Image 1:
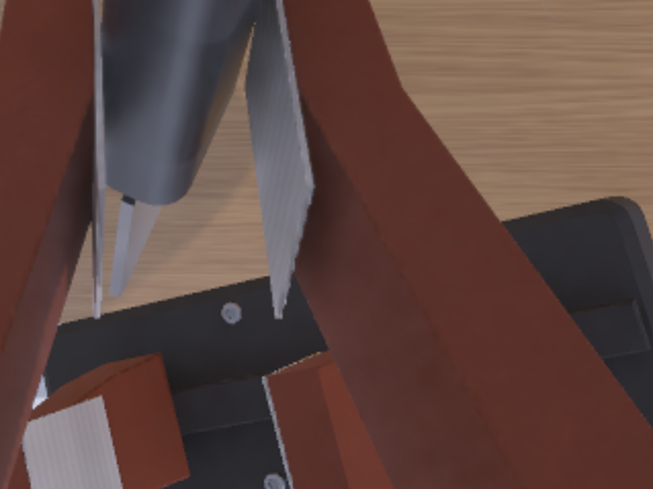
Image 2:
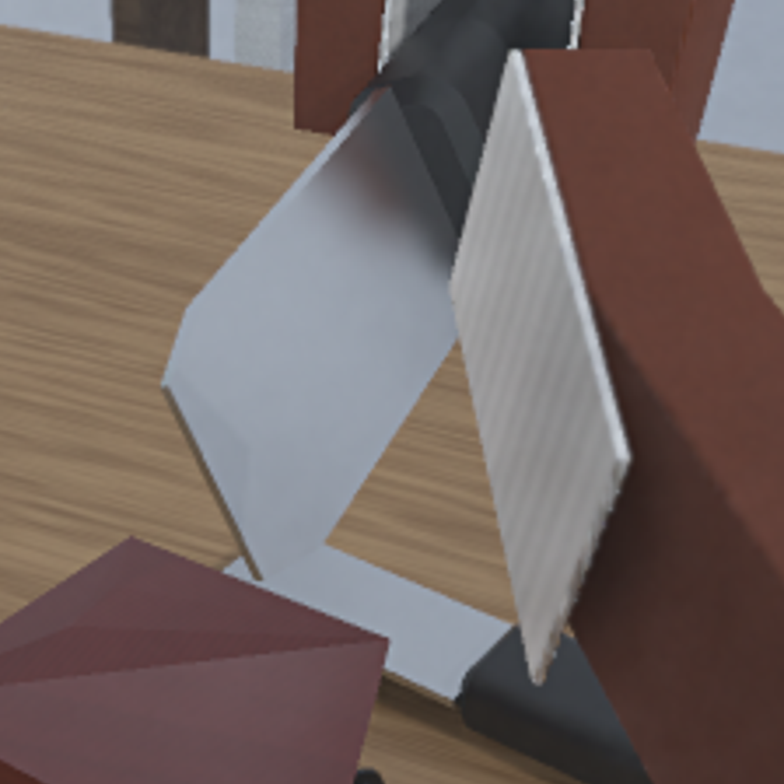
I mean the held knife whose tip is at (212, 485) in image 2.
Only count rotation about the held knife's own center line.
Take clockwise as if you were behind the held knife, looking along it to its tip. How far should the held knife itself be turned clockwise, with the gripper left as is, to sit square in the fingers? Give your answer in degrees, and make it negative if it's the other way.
-25.4

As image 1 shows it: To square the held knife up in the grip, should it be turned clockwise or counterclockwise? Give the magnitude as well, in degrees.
Counterclockwise, 25.4°

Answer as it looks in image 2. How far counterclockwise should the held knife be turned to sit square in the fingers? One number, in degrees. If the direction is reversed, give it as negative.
-25.4
